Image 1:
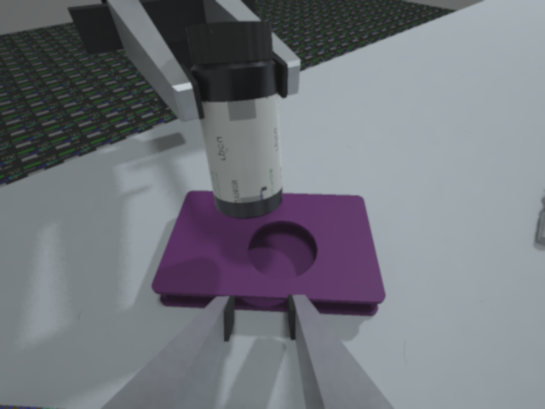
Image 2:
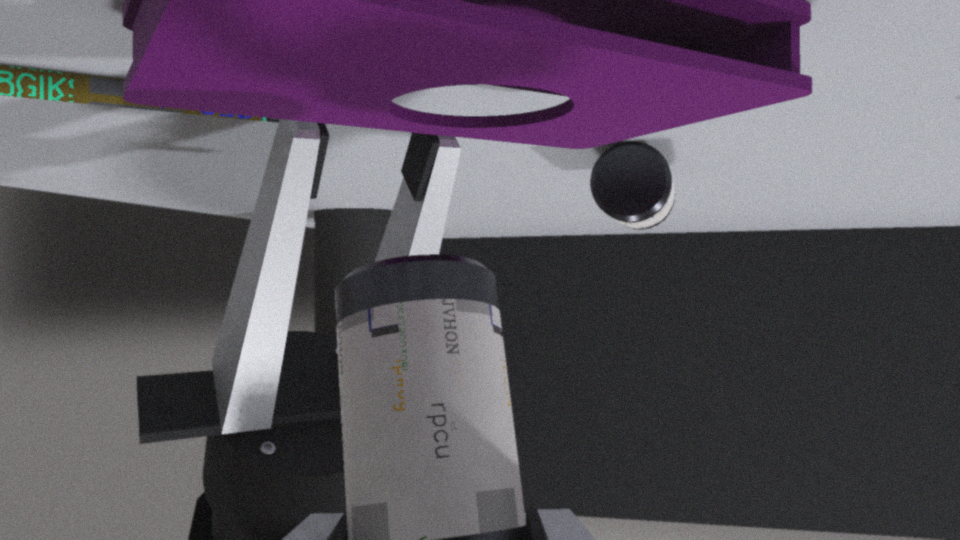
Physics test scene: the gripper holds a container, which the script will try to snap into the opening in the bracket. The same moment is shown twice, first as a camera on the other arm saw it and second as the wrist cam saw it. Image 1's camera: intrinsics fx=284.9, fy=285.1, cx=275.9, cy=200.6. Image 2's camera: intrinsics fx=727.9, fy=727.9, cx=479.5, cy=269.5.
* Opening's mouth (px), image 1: (282, 247)
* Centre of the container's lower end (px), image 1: (249, 203)
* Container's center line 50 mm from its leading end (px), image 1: (237, 99)
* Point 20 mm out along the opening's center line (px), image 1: (282, 226)
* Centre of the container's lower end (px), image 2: (415, 277)
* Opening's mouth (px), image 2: (480, 109)
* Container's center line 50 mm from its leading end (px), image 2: (437, 525)
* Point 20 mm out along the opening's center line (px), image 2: (481, 198)
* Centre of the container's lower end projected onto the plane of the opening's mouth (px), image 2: (413, 100)
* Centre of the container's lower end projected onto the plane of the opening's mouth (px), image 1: (254, 246)

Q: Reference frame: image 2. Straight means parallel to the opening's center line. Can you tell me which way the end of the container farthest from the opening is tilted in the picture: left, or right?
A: Right

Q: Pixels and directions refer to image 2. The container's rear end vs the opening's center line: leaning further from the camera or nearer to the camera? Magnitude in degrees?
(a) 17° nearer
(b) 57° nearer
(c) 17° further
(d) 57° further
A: a

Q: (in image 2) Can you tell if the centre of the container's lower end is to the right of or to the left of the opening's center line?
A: Left

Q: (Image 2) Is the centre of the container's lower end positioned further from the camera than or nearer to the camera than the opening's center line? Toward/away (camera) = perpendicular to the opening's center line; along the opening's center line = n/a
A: Nearer

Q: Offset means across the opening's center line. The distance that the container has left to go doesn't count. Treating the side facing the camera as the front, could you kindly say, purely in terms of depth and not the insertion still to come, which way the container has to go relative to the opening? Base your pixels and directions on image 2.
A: Toward the back

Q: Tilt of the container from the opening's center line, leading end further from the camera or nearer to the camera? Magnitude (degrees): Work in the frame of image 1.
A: Nearer, 18°
